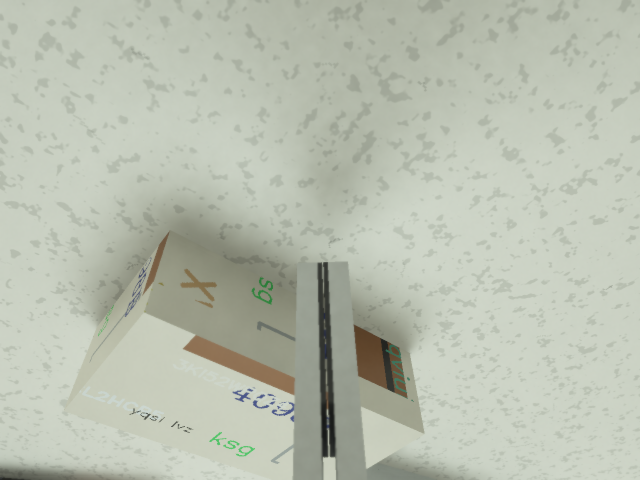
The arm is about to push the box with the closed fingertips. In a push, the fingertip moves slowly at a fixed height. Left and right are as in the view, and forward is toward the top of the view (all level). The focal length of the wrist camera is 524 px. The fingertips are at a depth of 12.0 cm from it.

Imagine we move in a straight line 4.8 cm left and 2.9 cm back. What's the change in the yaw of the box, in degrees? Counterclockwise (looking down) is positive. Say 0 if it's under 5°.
40
